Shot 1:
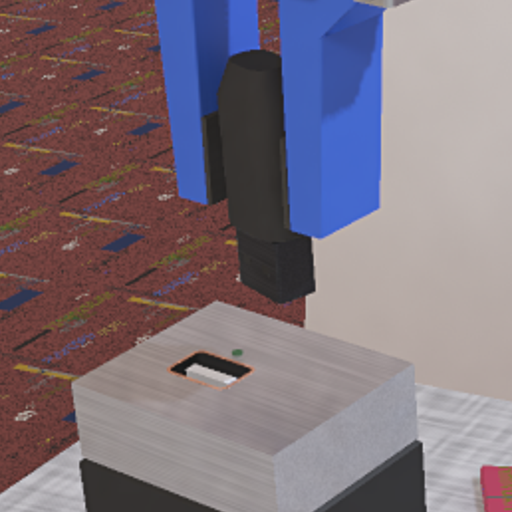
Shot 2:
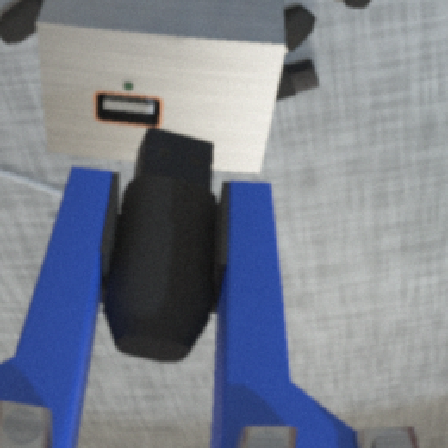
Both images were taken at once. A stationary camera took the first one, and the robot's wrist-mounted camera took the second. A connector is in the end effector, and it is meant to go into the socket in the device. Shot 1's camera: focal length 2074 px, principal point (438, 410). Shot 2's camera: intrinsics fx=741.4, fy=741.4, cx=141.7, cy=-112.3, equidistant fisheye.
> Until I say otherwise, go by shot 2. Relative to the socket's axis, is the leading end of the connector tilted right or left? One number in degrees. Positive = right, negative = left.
0
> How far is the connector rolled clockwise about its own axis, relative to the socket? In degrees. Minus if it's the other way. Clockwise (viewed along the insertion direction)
14
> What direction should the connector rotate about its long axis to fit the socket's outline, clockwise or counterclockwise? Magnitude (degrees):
14° counterclockwise
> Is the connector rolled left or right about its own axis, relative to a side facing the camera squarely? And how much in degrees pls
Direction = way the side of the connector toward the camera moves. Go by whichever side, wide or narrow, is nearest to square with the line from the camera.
14° right
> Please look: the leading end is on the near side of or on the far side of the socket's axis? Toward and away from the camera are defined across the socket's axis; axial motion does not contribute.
near side
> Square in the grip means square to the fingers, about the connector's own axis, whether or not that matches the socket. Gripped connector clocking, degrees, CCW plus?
-14°
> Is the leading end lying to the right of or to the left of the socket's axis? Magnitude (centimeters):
0.99 cm right
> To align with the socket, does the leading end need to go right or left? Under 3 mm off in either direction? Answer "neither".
left
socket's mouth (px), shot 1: (210, 369)
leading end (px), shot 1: (278, 287)
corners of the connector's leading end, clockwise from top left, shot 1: (238, 282), (276, 269), (318, 291), (280, 306)
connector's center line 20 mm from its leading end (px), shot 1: (268, 178)
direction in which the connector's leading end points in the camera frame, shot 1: [0.04, 0.87, 0.49]
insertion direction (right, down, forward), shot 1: [0.05, 0.87, 0.49]
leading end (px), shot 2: (175, 146)
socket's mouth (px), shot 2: (128, 109)
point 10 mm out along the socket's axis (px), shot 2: (121, 146)
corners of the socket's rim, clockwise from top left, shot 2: (96, 92), (160, 98), (159, 126), (96, 120)
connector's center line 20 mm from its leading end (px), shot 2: (165, 237)
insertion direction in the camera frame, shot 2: [0.11, -0.49, 0.87]
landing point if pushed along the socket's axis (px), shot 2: (182, 87)
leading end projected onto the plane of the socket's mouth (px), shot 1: (285, 366)
